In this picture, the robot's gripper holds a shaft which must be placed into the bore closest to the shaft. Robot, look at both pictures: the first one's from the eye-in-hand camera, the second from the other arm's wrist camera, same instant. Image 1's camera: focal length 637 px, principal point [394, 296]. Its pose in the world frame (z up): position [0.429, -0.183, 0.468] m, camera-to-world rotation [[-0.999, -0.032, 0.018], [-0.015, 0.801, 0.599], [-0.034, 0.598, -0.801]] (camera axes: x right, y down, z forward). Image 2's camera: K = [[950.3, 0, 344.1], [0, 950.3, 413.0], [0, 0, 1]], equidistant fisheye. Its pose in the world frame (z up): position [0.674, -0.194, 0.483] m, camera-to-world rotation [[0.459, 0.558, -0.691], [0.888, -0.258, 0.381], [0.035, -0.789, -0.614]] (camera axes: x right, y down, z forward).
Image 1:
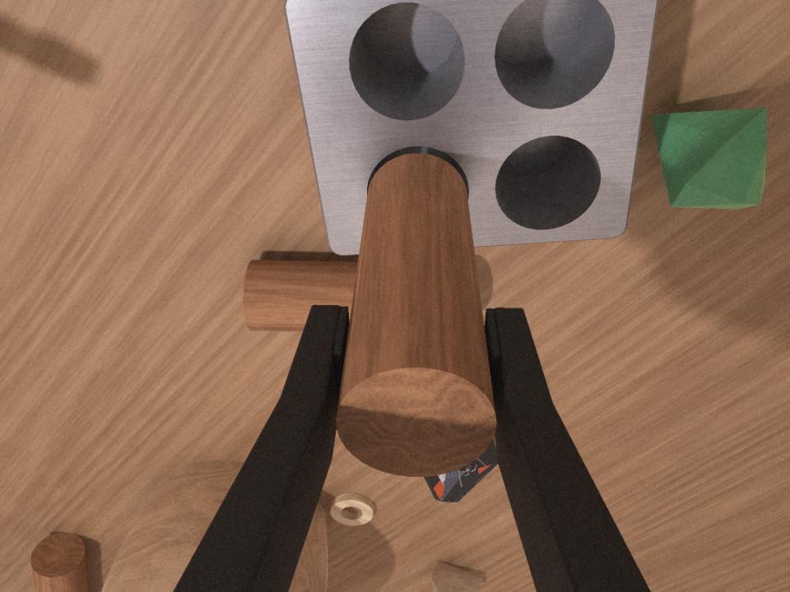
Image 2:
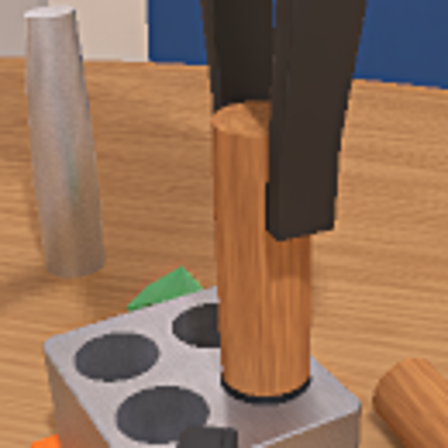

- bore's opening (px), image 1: [417, 194]
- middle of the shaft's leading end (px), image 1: [417, 199]
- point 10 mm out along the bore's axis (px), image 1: [417, 209]
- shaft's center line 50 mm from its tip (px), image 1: [416, 297]
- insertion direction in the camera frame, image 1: [0.03, -0.60, 0.80]
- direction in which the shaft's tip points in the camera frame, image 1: [0.03, -0.60, 0.80]
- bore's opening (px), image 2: [265, 377]
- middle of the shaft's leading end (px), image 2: [266, 369]
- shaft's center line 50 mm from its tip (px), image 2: [263, 240]
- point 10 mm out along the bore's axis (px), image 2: [265, 353]
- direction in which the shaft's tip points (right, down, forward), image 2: [-0.03, 0.79, 0.61]
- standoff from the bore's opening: 4 mm
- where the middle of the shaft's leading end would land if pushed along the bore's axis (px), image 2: [266, 377]
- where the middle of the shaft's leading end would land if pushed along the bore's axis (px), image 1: [417, 194]
